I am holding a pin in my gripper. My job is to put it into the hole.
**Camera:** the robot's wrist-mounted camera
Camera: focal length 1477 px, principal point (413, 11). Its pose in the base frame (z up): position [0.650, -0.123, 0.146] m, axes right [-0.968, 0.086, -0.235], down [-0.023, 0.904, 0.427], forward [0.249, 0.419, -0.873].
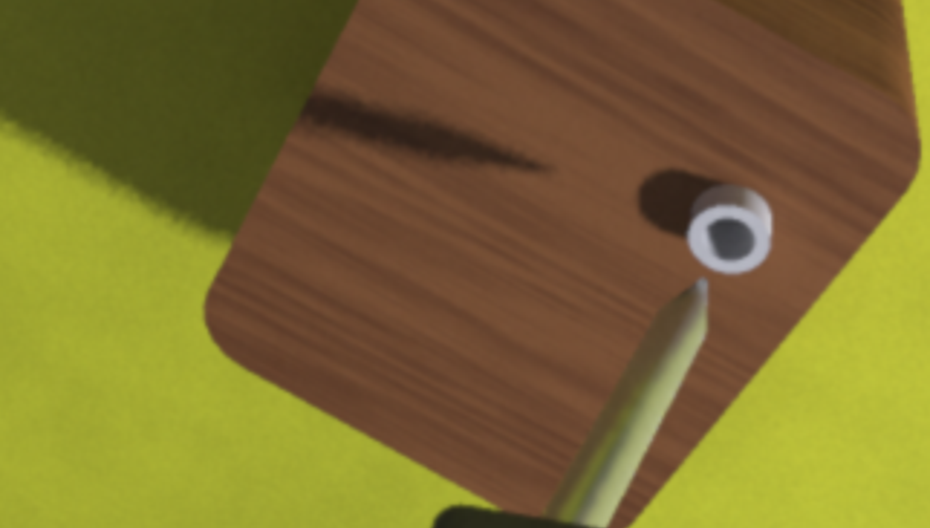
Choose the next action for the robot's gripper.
Swing the pin's back end 14° to the right, pivoting on its tip. Move the pin 2 mm to the right. Then slide it straight in.
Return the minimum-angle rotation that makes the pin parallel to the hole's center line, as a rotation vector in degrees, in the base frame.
[1, -14, 0]
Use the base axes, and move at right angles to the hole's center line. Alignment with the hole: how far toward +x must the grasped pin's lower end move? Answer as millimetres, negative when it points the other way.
-2
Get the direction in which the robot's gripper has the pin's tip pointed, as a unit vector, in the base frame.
[-0.24, -0.01, -0.97]
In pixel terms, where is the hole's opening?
(729, 239)
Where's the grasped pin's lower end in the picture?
(704, 281)
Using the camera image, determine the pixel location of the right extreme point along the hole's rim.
(755, 242)
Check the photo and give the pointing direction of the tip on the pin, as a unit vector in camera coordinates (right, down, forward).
[0.46, -0.42, 0.78]
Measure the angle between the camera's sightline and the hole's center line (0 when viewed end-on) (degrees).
34°
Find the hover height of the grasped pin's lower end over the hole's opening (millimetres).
6 mm
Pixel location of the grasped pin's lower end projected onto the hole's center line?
(725, 282)
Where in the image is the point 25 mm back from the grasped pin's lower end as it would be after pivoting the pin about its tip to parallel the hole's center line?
(681, 495)
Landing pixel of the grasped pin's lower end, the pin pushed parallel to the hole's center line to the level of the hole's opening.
(708, 239)
